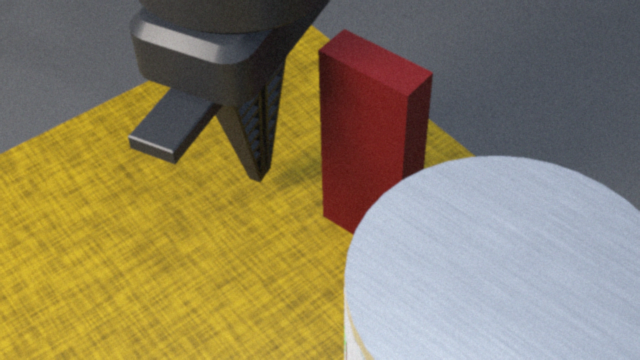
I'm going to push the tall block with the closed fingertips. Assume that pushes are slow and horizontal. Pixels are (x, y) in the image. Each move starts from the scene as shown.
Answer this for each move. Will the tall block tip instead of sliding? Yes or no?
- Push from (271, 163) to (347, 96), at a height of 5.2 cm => Yes
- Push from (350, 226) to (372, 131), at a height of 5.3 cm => Yes
